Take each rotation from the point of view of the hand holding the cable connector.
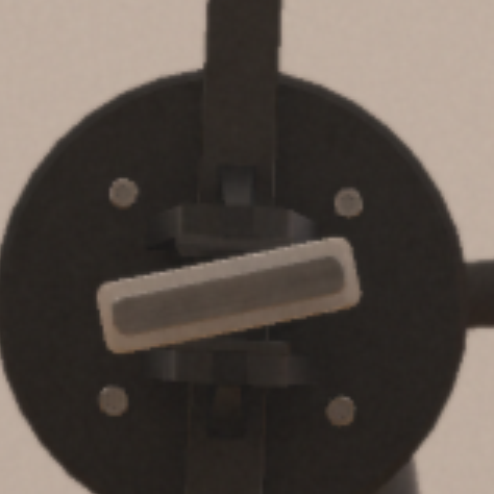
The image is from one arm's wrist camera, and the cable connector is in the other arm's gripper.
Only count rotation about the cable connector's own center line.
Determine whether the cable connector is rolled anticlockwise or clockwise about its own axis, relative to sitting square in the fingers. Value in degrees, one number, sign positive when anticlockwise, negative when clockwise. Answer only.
-14

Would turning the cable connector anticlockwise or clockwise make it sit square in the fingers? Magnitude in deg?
anticlockwise, 14°
